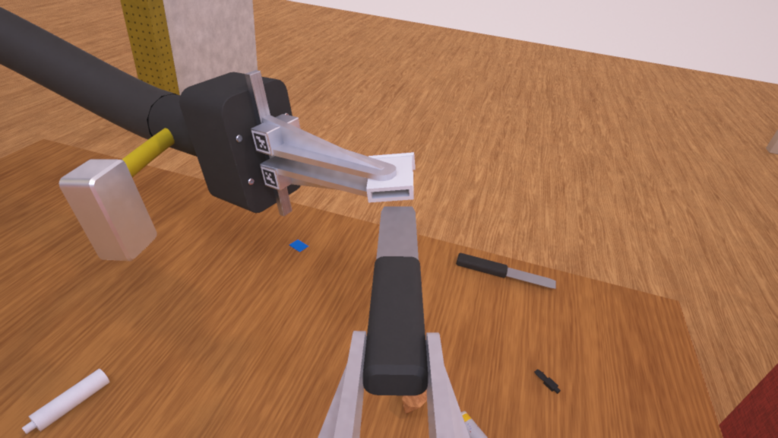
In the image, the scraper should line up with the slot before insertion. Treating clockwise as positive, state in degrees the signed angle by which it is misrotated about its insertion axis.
+5°
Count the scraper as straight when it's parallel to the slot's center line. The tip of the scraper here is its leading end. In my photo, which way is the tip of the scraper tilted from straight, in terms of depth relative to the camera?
Away from the camera
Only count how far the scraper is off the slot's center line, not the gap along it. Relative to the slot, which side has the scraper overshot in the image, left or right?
Right
